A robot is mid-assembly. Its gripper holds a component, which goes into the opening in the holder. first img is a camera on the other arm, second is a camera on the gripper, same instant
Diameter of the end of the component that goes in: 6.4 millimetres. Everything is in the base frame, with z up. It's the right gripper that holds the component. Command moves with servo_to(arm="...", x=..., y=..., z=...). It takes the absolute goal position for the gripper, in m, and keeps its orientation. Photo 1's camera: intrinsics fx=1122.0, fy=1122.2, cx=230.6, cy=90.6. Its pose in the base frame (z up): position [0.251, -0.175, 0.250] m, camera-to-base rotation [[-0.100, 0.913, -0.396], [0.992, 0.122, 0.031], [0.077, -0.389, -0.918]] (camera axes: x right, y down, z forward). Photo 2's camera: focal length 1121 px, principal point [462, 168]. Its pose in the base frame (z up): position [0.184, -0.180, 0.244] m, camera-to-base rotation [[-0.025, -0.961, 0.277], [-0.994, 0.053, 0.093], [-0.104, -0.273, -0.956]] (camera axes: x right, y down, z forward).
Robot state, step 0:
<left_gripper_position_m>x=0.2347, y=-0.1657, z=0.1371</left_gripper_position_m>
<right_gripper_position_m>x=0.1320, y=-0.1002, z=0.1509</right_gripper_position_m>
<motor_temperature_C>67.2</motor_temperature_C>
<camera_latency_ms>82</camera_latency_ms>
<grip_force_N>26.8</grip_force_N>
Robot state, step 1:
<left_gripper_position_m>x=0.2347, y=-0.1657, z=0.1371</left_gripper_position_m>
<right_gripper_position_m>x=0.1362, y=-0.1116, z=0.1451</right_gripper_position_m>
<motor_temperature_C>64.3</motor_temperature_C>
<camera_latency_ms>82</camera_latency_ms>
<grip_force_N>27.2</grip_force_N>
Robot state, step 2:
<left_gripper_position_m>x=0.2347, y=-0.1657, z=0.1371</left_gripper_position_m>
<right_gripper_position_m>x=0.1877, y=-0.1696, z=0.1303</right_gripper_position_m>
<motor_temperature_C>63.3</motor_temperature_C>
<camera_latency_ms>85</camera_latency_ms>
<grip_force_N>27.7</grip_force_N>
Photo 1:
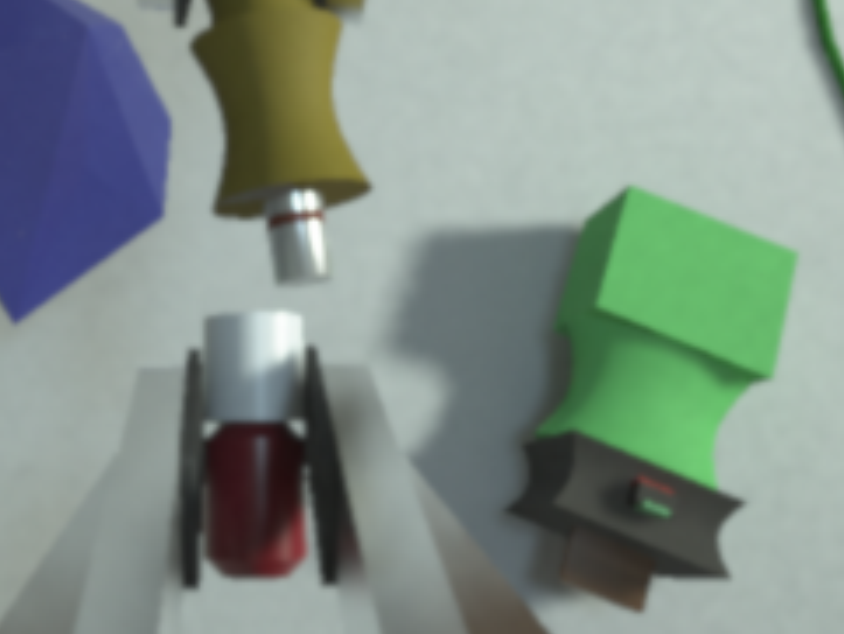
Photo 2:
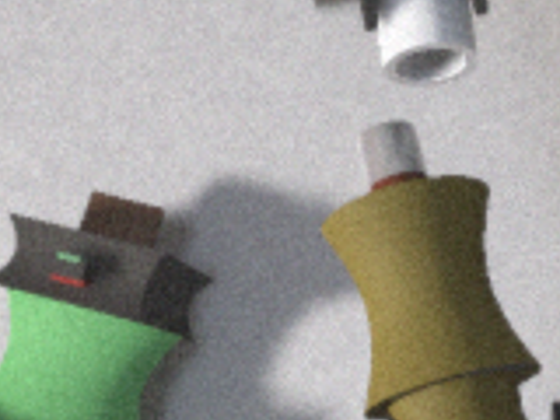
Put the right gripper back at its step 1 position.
servo_to(arm="right", x=0.1362, y=-0.1116, z=0.1451)
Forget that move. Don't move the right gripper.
servo_to(arm="right", x=0.1877, y=-0.1696, z=0.1303)
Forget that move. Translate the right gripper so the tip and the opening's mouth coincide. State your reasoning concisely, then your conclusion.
Now at x=0.1877, y=-0.1696, z=0.1303
Move by x=0.0056, y=-0.0056, z=0.0048
x: 0.1877 + 0.0056 = 0.1933
y: -0.1696 - 0.0056 = -0.1752
z: 0.1303 + 0.0048 = 0.1351
=> servo_to(arm="right", x=0.1933, y=-0.1752, z=0.1351)
